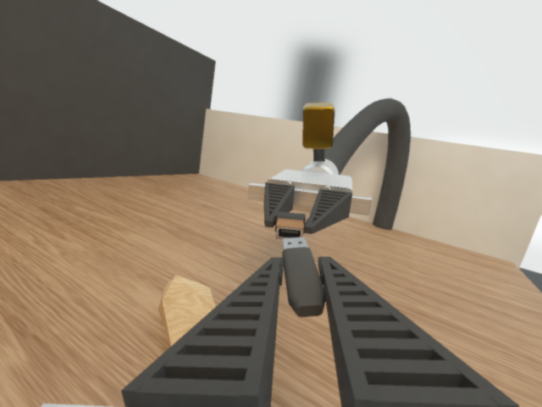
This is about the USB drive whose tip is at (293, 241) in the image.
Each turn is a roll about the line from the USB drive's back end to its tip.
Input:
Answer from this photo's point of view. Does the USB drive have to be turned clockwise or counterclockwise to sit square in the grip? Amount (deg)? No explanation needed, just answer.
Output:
0 degrees
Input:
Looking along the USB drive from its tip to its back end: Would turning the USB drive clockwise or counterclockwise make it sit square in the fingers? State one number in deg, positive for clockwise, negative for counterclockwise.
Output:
0
